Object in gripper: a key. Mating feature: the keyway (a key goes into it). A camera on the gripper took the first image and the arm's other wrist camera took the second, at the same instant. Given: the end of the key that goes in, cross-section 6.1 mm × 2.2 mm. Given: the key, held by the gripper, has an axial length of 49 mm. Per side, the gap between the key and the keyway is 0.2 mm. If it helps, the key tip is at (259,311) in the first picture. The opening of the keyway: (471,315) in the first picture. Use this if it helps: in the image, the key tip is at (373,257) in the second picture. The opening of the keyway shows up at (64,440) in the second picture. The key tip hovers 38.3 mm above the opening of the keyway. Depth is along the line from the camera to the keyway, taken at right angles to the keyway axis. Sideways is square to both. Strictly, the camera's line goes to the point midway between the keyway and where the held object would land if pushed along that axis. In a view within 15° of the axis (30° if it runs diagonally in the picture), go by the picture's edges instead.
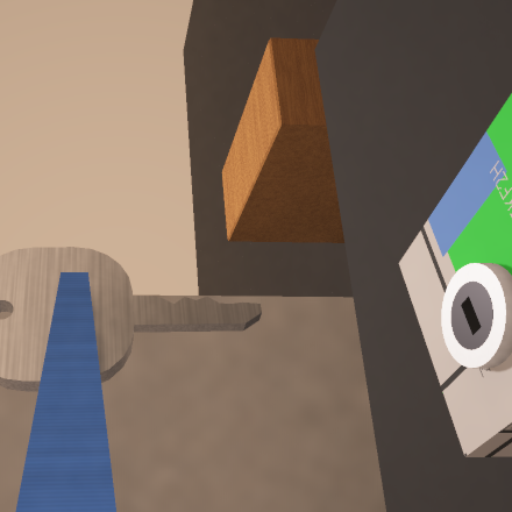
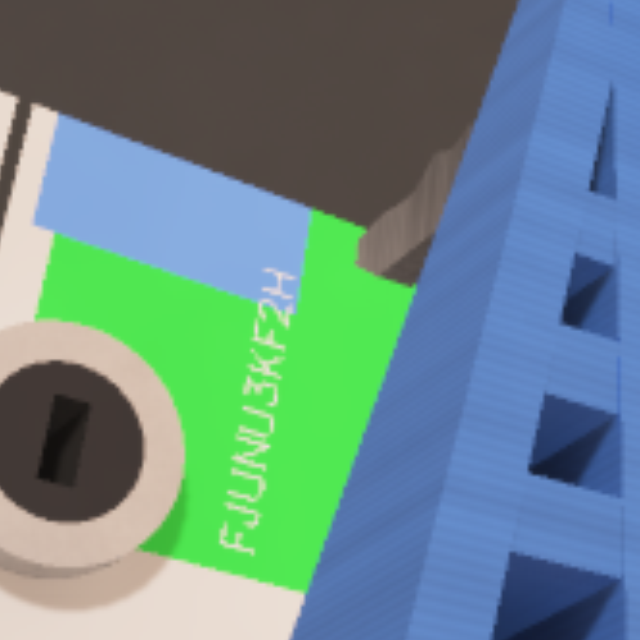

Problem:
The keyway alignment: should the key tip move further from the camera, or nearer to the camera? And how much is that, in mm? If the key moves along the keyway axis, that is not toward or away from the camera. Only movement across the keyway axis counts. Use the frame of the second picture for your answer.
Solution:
0 mm
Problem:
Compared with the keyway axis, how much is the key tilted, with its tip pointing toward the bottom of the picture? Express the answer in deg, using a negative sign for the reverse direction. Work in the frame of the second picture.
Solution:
+2
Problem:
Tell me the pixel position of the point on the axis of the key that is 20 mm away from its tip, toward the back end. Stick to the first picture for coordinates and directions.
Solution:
(141,313)
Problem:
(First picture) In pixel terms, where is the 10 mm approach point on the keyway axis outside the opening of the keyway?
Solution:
(415,315)
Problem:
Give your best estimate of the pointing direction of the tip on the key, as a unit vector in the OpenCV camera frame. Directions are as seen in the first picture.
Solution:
[1.00, -0.01, 0.03]
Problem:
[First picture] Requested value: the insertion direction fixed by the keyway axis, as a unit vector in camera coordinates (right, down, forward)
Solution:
[1.00, 0.01, 0.06]
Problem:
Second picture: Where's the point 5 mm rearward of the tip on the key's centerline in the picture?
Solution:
(415,223)
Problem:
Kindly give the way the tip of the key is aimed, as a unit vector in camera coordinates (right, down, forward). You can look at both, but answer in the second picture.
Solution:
[-0.63, 0.45, 0.64]
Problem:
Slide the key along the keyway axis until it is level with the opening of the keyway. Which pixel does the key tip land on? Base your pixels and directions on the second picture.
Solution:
(89,462)
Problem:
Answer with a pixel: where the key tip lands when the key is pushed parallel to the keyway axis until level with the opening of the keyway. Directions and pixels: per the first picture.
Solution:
(479,313)
